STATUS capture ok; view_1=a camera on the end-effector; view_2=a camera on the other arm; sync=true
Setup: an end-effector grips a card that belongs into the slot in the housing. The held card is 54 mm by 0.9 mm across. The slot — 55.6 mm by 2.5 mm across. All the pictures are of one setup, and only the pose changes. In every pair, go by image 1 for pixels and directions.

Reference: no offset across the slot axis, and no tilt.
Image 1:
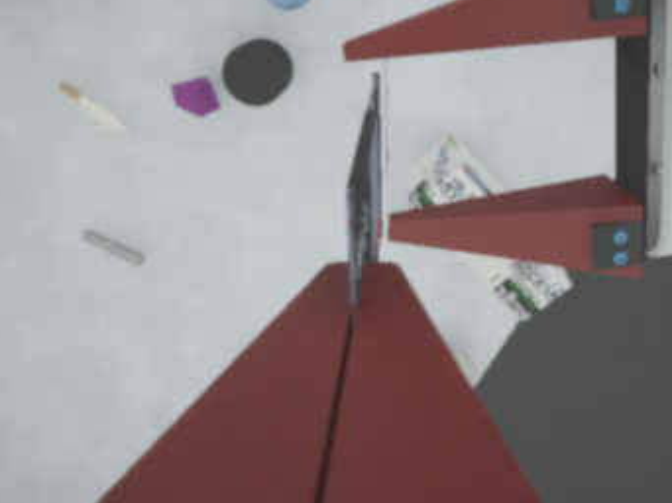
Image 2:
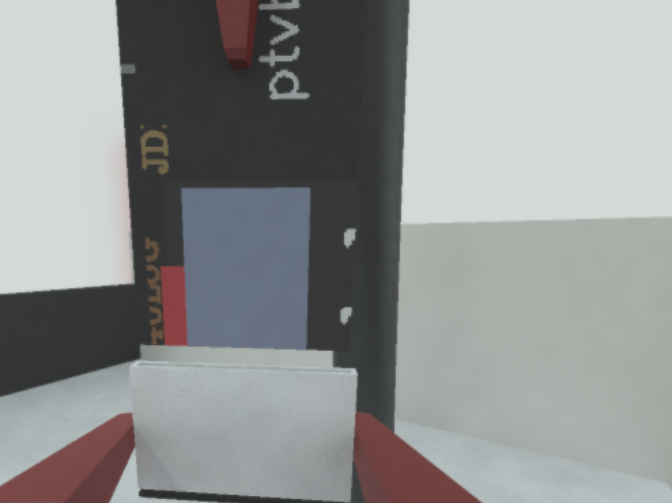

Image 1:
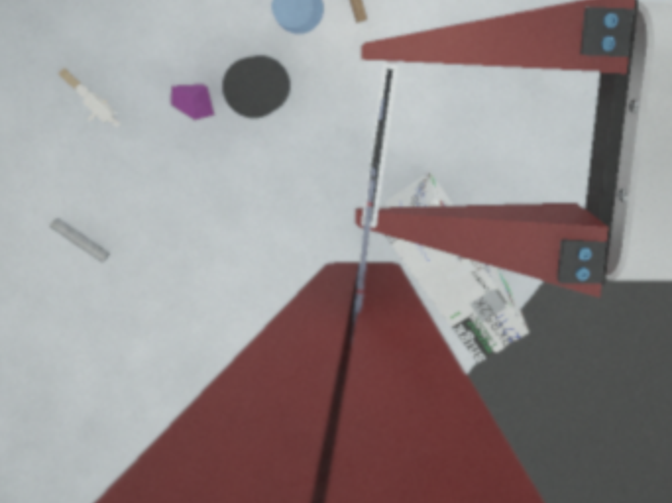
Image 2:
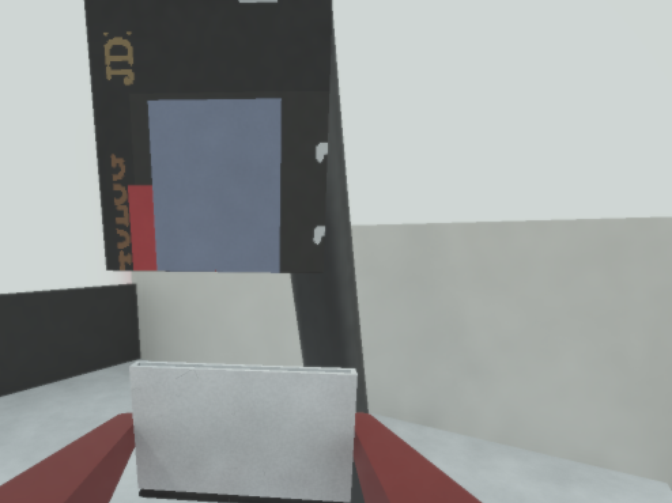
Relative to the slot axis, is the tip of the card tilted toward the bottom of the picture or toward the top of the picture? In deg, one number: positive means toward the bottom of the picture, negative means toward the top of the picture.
0

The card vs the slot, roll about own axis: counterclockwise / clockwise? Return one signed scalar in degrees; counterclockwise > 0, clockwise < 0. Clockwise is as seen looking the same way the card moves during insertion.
2

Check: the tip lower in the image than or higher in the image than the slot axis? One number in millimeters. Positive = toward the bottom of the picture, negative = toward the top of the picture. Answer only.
6.9

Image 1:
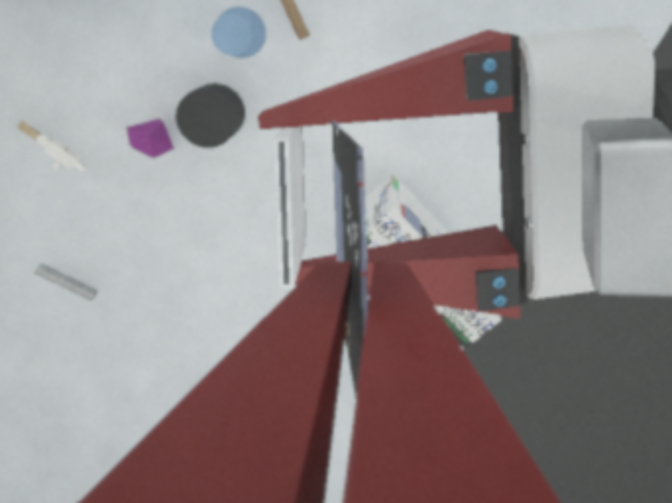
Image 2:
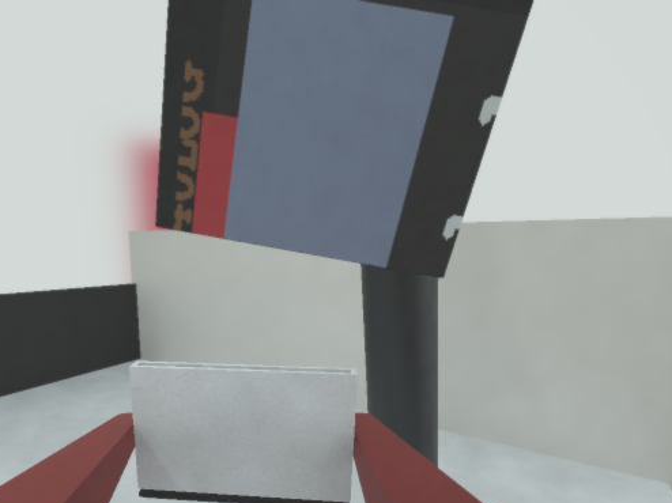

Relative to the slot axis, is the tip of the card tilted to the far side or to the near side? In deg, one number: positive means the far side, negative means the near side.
12

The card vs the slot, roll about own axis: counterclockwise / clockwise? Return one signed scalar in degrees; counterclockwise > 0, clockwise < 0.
1

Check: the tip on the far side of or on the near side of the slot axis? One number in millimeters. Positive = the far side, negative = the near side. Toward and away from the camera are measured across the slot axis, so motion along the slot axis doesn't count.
-20.5
